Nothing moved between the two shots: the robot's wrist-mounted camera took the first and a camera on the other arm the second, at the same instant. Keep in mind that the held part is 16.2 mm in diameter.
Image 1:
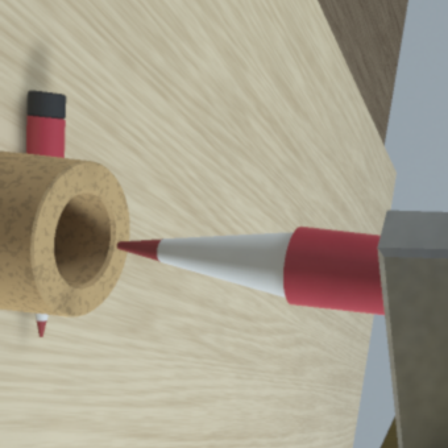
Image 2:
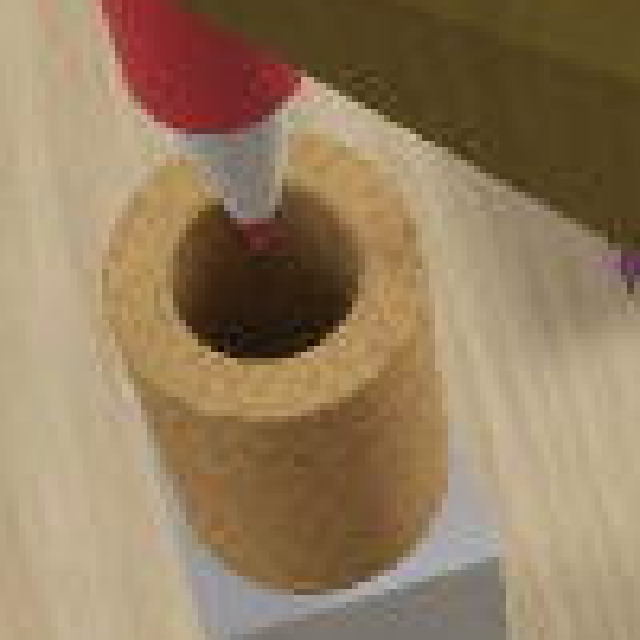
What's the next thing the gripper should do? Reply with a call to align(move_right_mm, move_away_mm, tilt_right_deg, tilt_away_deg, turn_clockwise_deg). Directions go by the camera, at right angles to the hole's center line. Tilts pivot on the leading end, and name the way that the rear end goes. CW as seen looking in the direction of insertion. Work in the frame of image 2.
align(-0.6, 0.5, 0, 0, 0)
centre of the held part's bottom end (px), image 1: [118, 245]
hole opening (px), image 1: [86, 239]
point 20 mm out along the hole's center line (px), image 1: [183, 250]
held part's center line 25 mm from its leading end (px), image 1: [240, 259]
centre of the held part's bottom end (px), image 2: [262, 242]
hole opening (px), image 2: [263, 270]
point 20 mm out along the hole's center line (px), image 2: [240, 177]
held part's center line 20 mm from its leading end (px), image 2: [238, 144]
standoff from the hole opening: 7.1 mm
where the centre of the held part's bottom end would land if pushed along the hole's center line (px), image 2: [270, 273]
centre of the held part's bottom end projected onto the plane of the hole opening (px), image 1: [84, 241]
